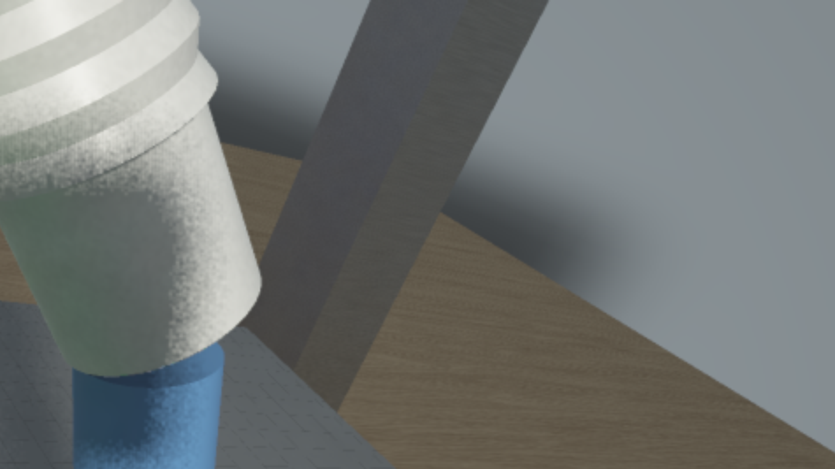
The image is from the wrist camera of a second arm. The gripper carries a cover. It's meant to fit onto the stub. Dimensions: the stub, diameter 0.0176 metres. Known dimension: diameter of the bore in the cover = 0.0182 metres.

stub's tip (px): [147, 352]
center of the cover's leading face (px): [158, 312]
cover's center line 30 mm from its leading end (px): [51, 40]
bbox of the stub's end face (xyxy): [72, 322, 224, 387]
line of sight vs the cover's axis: 62.2 degrees
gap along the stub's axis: 6 mm
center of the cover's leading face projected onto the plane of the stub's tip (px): [156, 360]

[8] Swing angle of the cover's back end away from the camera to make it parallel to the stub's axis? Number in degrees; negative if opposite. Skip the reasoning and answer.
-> 7.0

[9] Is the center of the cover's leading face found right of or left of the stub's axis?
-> right

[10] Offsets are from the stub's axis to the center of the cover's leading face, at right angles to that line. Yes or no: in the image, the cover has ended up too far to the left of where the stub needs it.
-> No

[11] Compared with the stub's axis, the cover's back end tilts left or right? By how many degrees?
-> left, 21.3 degrees

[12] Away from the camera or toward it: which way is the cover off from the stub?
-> toward

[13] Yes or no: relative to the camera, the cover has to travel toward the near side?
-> No
